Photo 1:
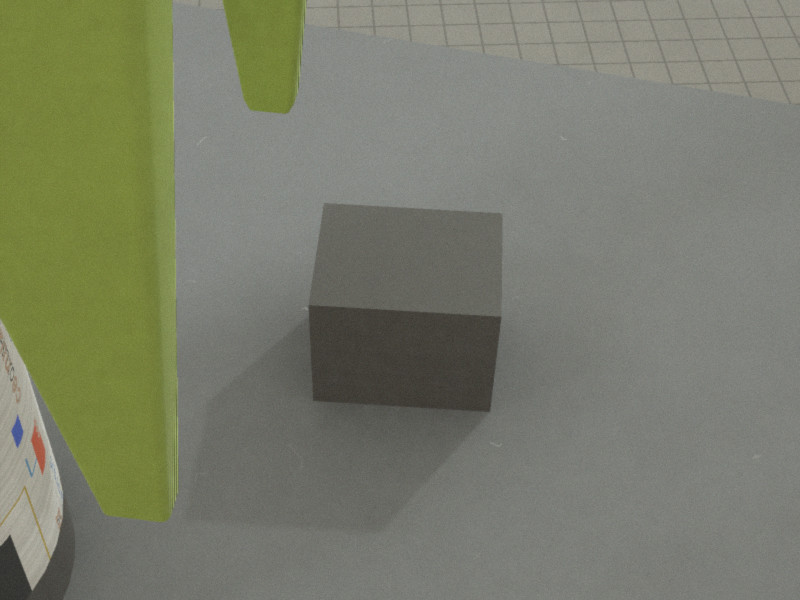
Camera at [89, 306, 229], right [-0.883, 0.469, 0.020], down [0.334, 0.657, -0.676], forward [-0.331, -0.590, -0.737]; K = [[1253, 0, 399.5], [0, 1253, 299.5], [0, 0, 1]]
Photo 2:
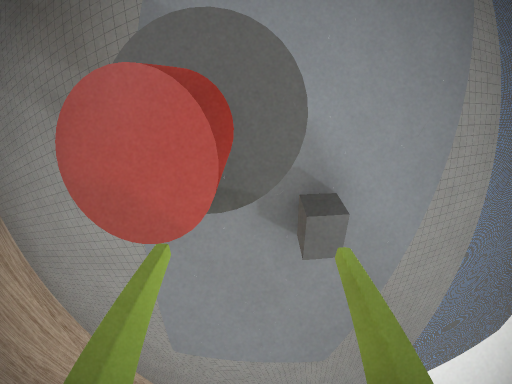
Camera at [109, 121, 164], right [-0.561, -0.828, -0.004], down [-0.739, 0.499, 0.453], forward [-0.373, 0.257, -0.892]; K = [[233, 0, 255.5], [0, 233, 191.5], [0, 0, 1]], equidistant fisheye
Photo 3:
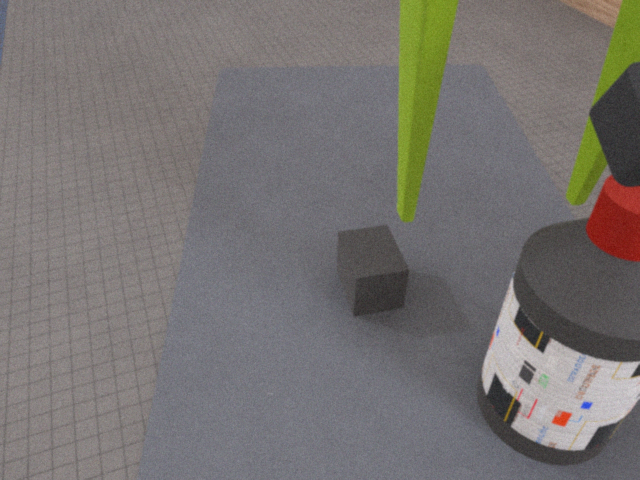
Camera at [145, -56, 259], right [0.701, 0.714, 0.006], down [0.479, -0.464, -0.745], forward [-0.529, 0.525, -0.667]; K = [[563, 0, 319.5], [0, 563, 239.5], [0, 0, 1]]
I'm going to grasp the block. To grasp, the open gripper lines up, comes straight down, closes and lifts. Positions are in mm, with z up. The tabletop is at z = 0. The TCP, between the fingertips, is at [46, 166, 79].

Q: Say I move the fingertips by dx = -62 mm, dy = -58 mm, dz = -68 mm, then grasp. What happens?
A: A finger hits the block on the way in.
